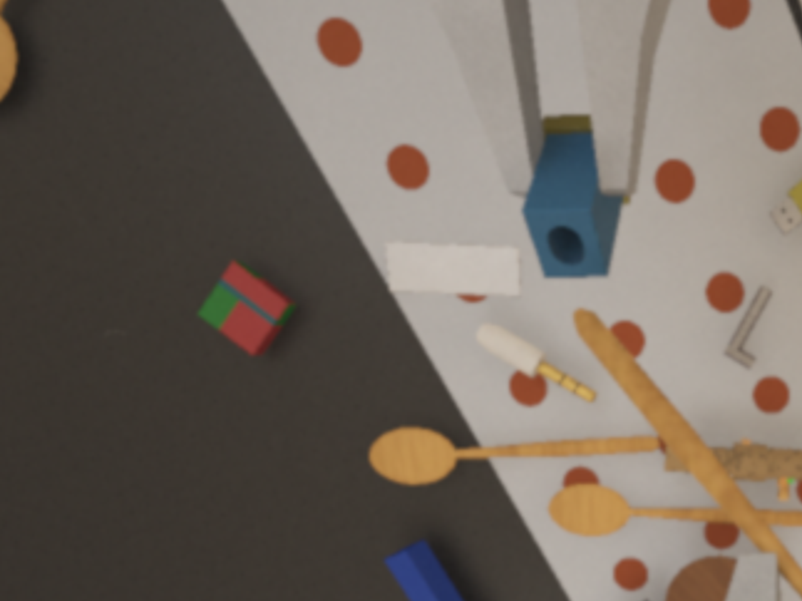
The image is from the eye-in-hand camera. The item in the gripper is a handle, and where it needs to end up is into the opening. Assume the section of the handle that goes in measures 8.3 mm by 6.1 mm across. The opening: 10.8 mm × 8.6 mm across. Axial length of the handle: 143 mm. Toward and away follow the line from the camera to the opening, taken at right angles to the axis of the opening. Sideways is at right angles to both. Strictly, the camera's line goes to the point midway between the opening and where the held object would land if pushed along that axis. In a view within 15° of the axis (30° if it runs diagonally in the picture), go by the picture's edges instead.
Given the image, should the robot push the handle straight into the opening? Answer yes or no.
No. Swing the handle's rear end 30° left and 16° to the far side, pivoting on its leading end. Roll it 3° clockwise, as seen from its rear end. Move the handle 7.1 mm left and 7.8 mm to the near side. Then guide it straight in.
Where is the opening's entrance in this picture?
[566, 246]
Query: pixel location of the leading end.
[580, 316]
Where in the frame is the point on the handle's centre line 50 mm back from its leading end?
[681, 438]
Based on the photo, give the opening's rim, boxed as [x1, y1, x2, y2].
[547, 226, 585, 265]
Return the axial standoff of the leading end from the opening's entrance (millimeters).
14.4 mm
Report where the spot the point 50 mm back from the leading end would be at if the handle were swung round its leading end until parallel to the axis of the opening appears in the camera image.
[546, 473]
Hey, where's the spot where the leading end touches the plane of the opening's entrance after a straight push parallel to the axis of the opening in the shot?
[588, 280]
